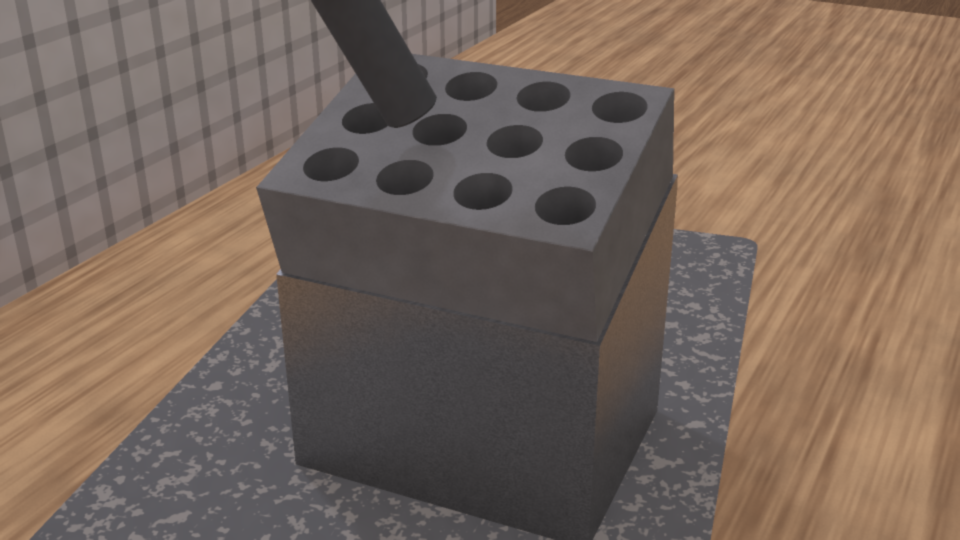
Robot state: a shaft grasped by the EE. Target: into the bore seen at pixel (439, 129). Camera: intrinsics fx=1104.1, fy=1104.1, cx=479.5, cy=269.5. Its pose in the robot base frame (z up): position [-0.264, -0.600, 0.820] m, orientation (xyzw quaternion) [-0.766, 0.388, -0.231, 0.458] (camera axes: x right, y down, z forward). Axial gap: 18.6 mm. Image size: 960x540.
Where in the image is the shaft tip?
[413, 112]
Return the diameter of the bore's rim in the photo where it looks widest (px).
55
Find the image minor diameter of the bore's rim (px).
31
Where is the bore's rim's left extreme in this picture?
[412, 133]
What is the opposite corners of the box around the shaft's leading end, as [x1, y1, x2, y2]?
[391, 97, 435, 127]
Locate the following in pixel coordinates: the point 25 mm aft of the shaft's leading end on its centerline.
[385, 66]
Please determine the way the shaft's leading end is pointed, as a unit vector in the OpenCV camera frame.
[0.47, 0.76, 0.46]
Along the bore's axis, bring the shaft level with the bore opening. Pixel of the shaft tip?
[418, 146]
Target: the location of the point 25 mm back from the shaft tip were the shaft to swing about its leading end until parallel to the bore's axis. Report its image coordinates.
[405, 65]
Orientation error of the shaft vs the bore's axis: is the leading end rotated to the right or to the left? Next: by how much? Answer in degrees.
20° right
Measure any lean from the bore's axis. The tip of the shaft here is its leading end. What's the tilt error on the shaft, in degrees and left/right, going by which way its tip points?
20° right
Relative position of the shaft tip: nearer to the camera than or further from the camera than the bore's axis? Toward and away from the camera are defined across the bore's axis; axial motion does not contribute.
Nearer
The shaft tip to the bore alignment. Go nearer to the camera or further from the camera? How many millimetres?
10.9 mm further
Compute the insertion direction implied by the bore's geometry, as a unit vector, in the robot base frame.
[0.25, 0.06, -0.97]
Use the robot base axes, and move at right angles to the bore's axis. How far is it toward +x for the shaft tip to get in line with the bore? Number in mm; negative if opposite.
14.8
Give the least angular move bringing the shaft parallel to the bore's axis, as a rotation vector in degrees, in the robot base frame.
[23, 5, 6]
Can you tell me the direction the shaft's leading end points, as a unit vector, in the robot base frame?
[0.31, -0.35, -0.88]
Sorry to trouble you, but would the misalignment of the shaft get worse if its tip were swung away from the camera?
No
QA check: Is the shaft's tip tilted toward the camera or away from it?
The tip is tilted 13° toward the camera.
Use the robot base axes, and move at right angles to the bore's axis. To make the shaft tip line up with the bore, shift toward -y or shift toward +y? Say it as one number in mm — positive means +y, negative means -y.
-0.7
